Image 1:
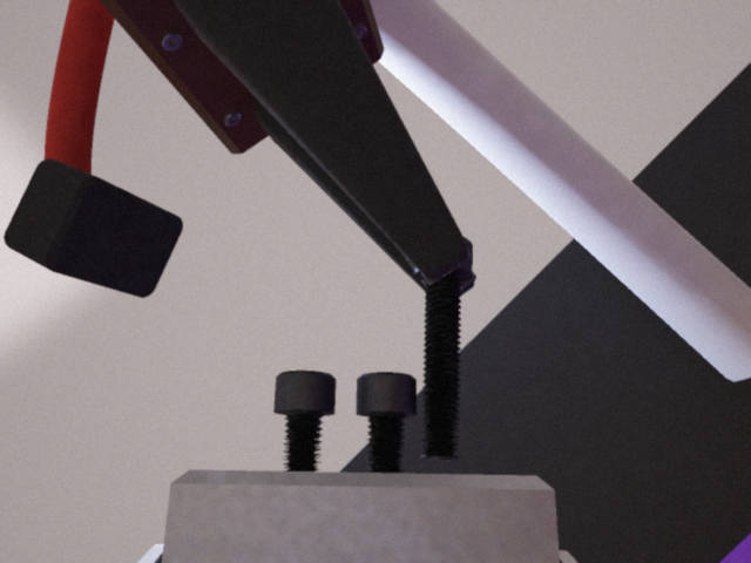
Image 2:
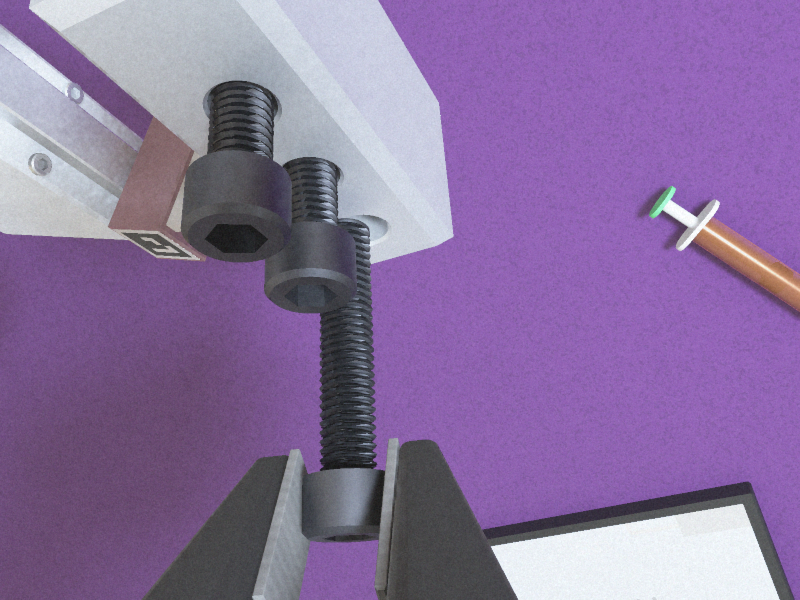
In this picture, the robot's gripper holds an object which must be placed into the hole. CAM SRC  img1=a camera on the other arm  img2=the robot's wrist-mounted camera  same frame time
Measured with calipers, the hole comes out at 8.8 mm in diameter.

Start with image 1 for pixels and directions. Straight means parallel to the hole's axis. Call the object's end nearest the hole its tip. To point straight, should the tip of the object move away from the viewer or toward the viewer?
toward

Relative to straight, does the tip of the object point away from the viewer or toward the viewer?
away

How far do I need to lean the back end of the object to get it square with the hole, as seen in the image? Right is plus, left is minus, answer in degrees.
-2°

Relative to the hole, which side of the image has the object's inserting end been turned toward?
Left

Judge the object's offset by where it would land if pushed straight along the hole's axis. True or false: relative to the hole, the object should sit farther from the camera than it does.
True

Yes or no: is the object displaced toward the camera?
Yes

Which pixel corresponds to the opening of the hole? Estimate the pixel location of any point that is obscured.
[469, 475]

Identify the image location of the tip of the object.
[440, 459]

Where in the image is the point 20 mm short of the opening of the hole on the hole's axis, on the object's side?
[466, 374]

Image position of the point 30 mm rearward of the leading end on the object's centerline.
[442, 313]

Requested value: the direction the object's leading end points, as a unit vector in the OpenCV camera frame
[-0.05, 0.96, -0.28]

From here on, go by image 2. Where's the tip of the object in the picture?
[345, 229]

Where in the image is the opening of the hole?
[362, 231]

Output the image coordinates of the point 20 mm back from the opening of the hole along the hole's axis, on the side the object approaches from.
[366, 342]

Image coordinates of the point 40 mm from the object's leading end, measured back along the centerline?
[348, 490]

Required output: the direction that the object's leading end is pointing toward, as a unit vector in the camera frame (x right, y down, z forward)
[-0.04, -0.91, 0.41]

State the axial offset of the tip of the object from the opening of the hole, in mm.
3 mm

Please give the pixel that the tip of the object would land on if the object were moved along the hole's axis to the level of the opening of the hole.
[344, 214]

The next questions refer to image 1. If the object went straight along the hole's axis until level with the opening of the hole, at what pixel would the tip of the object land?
[440, 475]

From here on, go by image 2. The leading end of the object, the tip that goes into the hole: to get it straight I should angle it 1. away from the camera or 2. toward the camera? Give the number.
1

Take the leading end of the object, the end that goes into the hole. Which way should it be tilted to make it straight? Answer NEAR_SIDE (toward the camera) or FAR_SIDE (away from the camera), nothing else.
FAR_SIDE
